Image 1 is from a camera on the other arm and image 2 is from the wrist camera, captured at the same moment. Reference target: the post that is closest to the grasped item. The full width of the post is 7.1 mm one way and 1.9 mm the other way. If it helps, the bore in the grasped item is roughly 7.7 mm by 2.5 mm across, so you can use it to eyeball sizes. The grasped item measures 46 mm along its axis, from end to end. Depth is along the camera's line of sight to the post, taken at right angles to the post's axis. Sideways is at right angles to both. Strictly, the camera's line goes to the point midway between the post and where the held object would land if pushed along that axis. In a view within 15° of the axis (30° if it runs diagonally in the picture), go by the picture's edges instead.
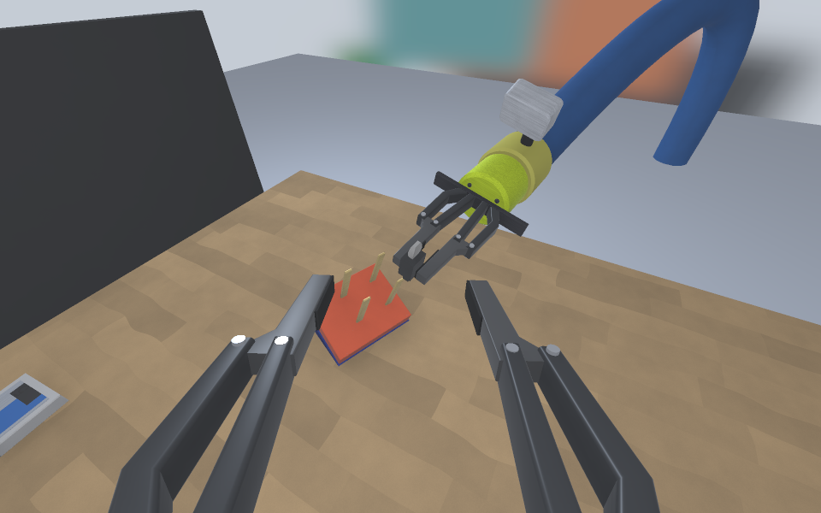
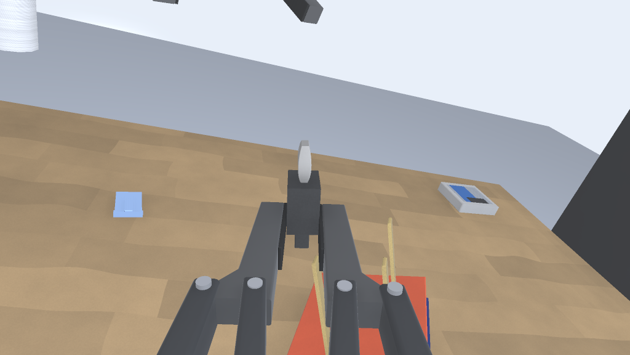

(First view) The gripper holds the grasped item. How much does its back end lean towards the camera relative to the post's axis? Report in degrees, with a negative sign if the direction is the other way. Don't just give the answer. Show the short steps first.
If it were straight, the grasped item would be seen about 30° from end-on
It's seen about 35° from end-on
Its back end leans 35 - 30 = 5° farther from the camera, so its leading end points closer to the camera
So: -5
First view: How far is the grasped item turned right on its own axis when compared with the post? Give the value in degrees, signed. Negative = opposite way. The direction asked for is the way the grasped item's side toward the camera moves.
16
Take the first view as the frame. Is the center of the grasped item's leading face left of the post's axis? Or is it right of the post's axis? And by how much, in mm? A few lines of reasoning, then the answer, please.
Leading end at (408, 276), post at (400, 280)
Gap along the axis ≈ 11.7 mm
Pushed straight on, it lands at (405, 281)
Its miss has a component of 5.5 px right
Scale that way ≈ 1.07 px/mm
Offset = 5.5 / 1.07 = 5.1 mm
So: 5.1 mm right
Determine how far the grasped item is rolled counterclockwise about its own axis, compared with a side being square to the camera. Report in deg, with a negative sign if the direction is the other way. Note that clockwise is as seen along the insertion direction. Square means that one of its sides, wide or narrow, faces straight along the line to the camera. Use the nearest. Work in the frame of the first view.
-25
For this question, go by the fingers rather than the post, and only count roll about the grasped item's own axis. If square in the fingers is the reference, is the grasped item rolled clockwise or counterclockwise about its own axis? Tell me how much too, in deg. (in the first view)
2 deg counterclockwise
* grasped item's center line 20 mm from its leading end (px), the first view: (411, 263)
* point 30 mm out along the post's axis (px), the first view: (408, 265)
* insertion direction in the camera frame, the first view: [-0.25, 0.48, 0.84]
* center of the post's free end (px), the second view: (315, 259)
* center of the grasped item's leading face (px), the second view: (301, 241)
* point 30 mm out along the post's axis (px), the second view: (306, 200)
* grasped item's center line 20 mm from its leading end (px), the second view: (302, 201)
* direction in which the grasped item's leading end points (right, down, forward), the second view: [-0.05, 0.91, 0.41]
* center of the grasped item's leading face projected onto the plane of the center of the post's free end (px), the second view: (305, 263)
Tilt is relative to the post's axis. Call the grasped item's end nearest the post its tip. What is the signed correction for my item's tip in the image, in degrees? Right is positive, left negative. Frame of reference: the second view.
10°
